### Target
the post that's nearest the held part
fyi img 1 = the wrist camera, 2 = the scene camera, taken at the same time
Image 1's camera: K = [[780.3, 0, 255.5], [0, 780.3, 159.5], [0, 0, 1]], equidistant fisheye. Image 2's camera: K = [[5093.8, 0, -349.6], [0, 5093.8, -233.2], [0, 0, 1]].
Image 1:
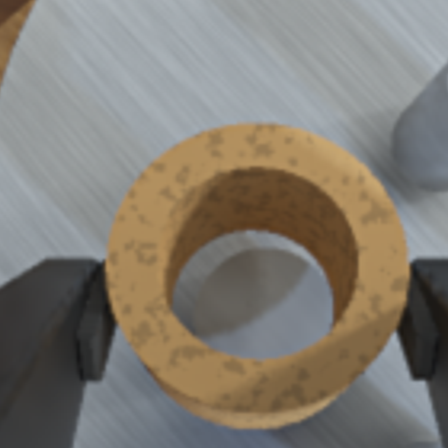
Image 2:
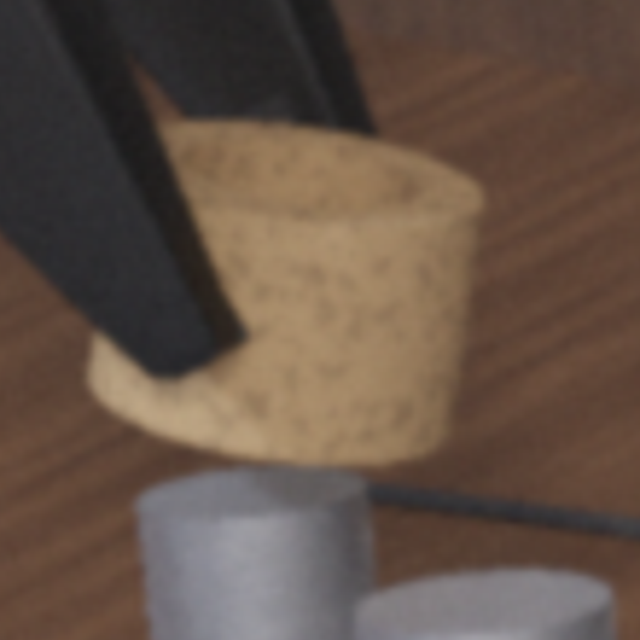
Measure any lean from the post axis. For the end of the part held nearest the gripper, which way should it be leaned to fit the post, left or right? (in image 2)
left
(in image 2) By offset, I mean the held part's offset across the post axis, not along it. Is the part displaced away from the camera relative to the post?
Yes
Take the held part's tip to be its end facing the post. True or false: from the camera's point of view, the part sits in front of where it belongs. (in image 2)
False
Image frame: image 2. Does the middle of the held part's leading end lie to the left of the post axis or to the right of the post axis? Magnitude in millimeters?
right, 2.0 mm
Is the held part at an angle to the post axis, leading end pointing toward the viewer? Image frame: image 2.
no
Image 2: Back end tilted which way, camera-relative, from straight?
Toward the camera.
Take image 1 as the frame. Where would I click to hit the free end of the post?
(265, 318)
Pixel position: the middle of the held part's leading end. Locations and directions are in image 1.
(252, 307)
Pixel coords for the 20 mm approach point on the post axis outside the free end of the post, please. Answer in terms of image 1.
(272, 327)
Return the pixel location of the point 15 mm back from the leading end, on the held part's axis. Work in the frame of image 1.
(257, 268)
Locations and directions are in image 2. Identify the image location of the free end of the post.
(251, 492)
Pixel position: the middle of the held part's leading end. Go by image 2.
(269, 405)
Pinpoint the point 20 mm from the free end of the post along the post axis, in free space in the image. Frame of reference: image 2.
(221, 220)
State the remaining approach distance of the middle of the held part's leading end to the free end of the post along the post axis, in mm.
6.0 mm
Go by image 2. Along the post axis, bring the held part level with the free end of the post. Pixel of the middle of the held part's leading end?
(278, 487)
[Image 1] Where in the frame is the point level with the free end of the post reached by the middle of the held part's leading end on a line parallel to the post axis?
(252, 306)
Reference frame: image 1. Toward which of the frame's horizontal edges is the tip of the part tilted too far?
Toward the bottom edge
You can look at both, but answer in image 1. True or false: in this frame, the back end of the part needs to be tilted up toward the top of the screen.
False
